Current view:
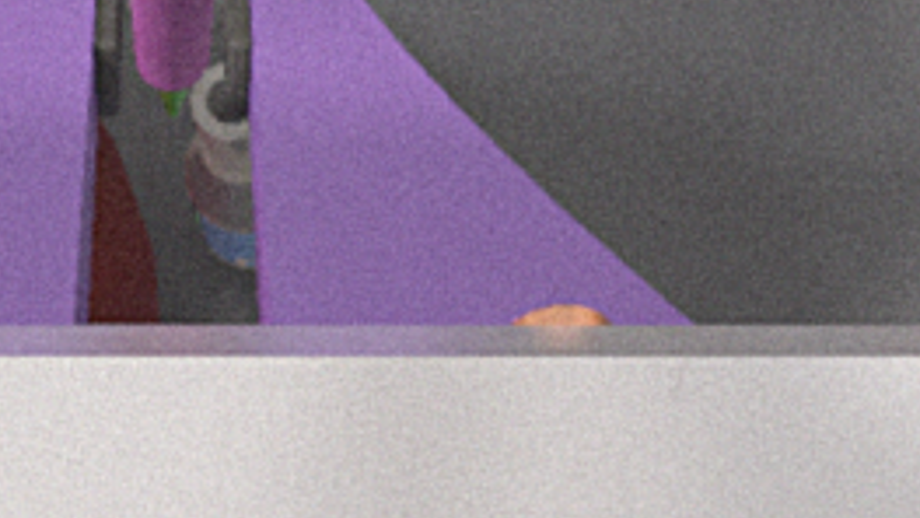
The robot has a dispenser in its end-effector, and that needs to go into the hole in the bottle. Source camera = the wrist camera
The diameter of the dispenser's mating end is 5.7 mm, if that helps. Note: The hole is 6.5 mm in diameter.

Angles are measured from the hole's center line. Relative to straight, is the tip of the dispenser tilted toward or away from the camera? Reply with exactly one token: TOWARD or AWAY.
AWAY
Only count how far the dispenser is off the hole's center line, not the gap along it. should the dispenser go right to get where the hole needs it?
yes
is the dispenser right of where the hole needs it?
no
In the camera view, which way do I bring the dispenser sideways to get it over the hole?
To the right
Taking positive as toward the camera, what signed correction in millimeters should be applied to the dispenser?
-3.3 mm
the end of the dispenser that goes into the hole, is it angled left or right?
left
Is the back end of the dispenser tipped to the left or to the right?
right
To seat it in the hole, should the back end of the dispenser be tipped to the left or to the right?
left
